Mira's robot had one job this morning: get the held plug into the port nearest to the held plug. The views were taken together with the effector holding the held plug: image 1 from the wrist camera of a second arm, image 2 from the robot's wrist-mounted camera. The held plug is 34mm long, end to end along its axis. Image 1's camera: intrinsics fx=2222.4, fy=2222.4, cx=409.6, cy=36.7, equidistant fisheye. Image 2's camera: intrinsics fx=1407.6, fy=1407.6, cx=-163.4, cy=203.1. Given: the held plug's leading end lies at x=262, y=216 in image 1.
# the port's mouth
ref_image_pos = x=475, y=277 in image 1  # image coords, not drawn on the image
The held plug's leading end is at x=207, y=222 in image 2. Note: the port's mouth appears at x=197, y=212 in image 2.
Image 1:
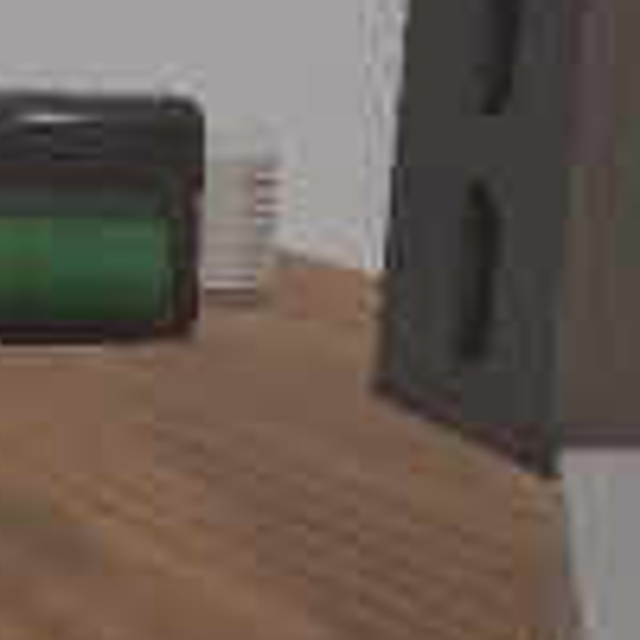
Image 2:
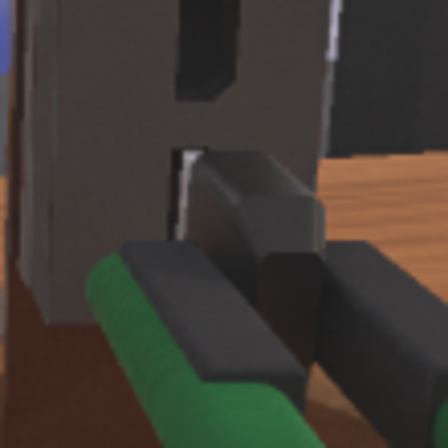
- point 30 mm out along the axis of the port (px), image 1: x=211, y=271
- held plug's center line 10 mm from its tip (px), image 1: x=171, y=217
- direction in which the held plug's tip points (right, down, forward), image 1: [0.89, 0.03, 0.45]
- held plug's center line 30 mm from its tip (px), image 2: x=275, y=306
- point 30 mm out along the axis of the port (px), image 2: x=254, y=275
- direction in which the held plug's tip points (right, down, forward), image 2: [0.00, -0.30, 0.95]
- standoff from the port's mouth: 23.0 mm
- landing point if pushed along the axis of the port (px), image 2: x=168, y=179
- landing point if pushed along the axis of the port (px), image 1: x=459, y=223

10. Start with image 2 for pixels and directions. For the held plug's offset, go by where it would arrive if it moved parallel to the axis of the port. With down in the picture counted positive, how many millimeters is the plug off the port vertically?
-5.1 mm

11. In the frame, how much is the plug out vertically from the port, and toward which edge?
5.1 mm, toward the top edge

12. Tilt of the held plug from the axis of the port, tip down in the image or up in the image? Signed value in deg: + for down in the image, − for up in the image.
-2

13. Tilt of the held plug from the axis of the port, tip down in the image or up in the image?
up

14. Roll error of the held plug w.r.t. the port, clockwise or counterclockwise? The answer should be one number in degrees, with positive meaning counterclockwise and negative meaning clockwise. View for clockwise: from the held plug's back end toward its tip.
0

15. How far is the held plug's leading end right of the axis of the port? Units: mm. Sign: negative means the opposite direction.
-4.6

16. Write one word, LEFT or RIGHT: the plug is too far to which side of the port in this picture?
LEFT
